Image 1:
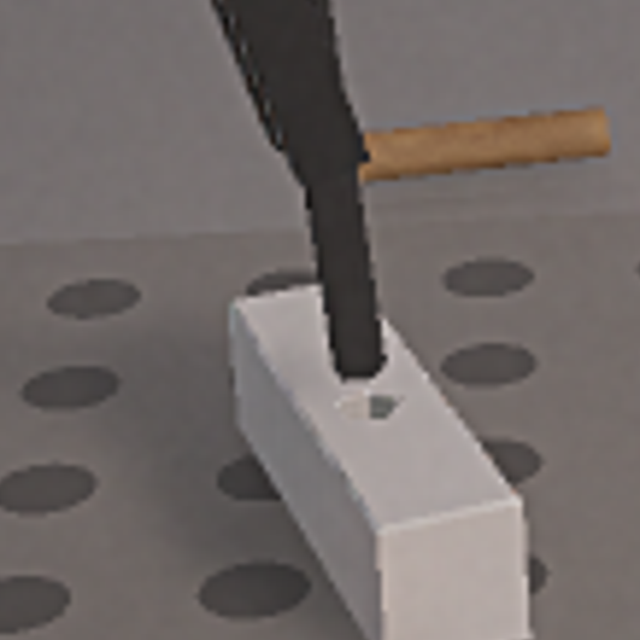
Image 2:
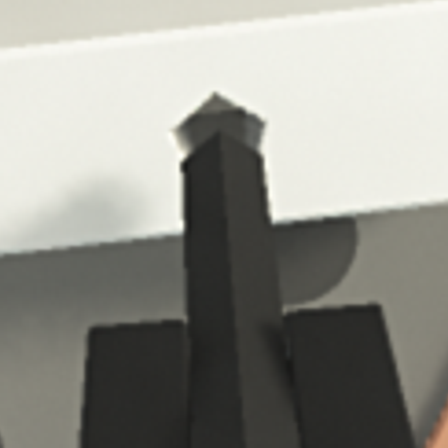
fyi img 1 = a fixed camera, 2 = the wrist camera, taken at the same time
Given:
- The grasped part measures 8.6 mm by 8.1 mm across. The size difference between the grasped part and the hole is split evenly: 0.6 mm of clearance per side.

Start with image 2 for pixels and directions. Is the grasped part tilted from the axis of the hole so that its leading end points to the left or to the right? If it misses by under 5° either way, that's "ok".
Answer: ok
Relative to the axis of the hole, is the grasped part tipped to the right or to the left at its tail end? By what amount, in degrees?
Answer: Left, 1°
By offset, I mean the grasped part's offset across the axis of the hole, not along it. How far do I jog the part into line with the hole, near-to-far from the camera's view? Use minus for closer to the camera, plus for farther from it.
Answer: -1 mm
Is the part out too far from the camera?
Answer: Yes
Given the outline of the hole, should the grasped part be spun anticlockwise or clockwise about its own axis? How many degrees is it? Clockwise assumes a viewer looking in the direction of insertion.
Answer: Anticlockwise, 2°
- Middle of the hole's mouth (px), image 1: (367, 406)
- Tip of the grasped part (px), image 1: (359, 370)
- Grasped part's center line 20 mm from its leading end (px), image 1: (341, 256)
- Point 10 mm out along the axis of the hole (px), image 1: (362, 349)
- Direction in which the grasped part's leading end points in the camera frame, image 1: [0.10, 0.91, 0.39]
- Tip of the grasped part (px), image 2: (222, 169)
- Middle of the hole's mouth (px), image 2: (219, 142)
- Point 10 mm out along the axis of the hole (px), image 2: (223, 174)
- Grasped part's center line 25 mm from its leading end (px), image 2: (231, 280)
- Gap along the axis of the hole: 7 mm
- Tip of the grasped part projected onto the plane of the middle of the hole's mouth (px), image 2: (220, 148)
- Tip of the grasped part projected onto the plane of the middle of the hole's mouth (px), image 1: (362, 406)
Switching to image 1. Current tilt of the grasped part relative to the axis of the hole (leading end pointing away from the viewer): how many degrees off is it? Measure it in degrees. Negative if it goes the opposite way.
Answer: 0
